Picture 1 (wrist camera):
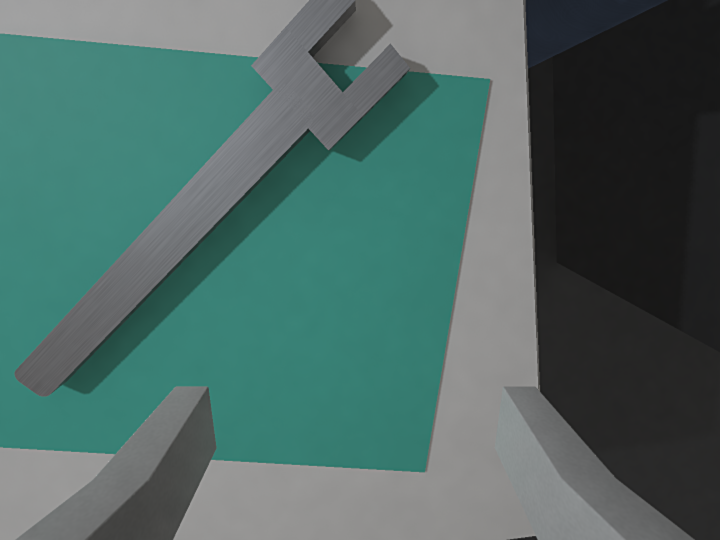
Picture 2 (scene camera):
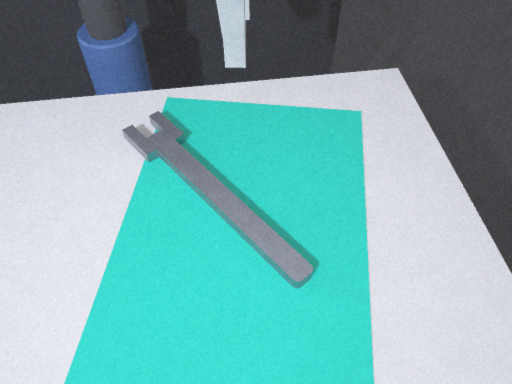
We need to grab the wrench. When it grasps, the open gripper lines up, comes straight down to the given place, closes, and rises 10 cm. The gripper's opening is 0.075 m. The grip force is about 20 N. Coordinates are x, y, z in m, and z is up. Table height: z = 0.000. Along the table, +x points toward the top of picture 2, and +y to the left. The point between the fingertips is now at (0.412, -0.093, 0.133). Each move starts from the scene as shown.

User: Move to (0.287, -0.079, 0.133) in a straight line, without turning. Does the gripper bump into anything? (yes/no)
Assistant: no

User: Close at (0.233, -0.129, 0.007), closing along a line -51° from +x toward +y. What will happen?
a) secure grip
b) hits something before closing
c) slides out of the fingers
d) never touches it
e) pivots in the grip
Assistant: e
